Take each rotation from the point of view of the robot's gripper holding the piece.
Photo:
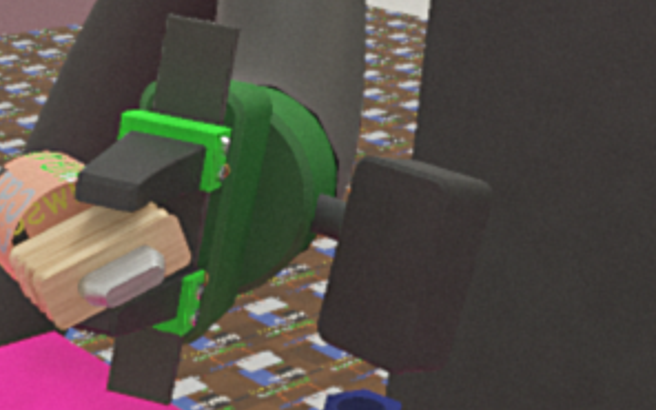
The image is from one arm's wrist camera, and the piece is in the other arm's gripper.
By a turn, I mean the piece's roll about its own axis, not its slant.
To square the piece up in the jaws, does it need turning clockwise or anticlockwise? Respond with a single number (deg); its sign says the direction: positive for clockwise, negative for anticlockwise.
-31.9
